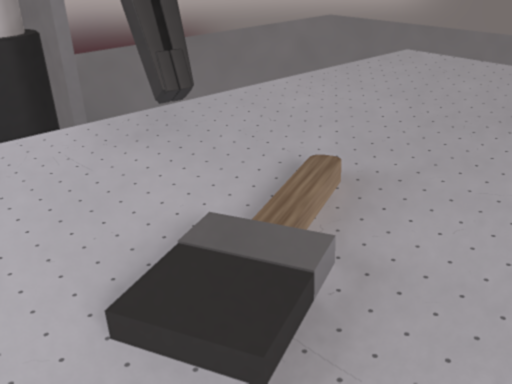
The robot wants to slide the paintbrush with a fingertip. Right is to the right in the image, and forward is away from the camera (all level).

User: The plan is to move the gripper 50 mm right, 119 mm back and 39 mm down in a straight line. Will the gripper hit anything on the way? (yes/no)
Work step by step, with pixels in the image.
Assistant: Path of the gripper's tip: (175, 96) to (291, 311)
Height above the table: 51 mm to 12 mm
After 114 mm, a finger hits the paintbrush at (266, 260).
Answer: yes
